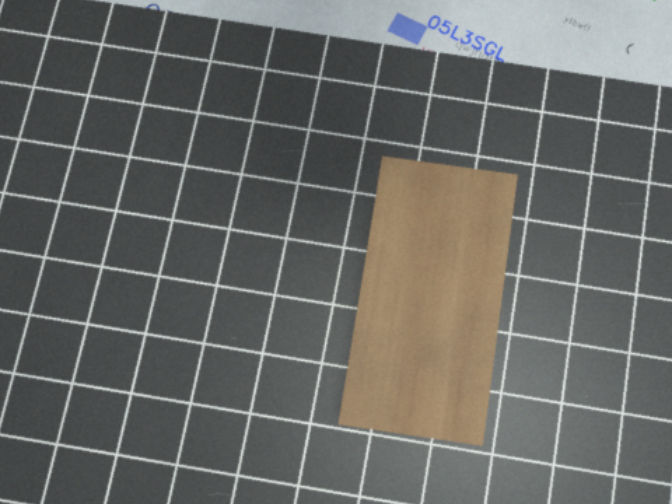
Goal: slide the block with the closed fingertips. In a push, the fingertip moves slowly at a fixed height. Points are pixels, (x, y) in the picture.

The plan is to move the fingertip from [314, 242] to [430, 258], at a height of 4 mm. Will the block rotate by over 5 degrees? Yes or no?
Yes

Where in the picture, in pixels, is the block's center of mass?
[430, 309]

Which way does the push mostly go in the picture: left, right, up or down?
right
